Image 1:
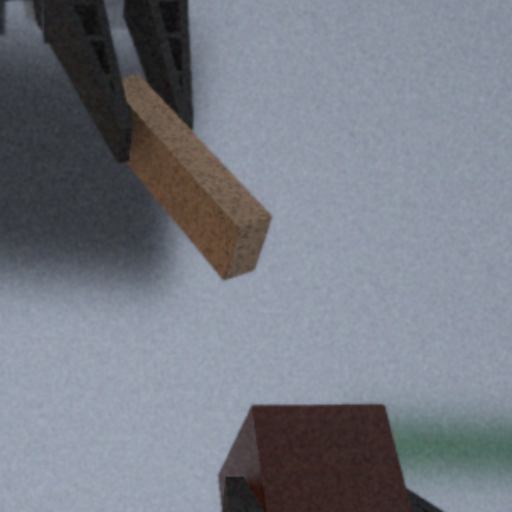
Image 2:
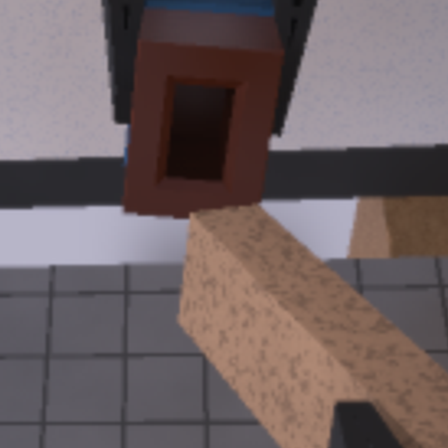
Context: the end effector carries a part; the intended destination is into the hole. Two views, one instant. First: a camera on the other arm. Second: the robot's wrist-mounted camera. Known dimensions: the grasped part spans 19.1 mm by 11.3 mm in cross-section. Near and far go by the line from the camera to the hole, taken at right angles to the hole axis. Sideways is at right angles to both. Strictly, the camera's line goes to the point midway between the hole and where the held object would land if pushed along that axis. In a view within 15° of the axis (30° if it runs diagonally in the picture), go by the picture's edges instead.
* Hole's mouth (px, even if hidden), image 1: (291, 442)
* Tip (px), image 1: (247, 251)
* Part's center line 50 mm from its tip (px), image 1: (164, 155)
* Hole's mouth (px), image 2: (199, 136)
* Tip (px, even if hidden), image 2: (216, 263)
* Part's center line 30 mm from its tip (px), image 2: (311, 363)
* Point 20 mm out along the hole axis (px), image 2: (200, 167)
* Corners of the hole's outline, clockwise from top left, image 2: (175, 86), (235, 90), (222, 185), (164, 180)
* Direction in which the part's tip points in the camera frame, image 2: [-0.29, -0.53, 0.80]
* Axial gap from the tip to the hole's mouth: 63.4 mm
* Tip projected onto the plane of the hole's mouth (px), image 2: (210, 143)
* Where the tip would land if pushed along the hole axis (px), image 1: (279, 444)

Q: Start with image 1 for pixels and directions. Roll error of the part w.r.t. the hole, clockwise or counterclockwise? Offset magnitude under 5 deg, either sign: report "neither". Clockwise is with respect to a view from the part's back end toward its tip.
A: neither

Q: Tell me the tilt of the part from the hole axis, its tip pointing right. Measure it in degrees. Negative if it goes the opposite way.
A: 25

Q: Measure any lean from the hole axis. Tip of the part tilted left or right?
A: Right

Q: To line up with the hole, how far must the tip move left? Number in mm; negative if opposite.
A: -2.7
